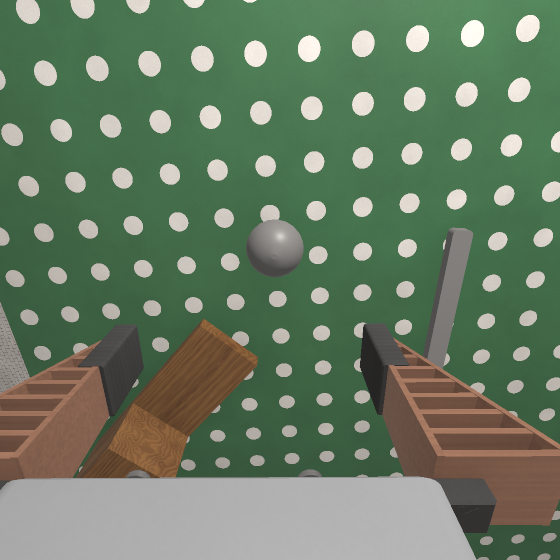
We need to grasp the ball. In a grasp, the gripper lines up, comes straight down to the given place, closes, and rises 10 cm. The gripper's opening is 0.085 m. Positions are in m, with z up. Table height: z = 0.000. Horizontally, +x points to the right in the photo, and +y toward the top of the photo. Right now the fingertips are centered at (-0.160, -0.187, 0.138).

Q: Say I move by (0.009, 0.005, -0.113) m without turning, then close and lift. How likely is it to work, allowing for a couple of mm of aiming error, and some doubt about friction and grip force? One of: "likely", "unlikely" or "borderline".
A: borderline

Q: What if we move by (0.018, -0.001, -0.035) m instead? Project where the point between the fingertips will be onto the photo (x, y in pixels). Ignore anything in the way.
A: (293, 309)

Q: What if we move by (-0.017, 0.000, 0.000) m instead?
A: (208, 346)
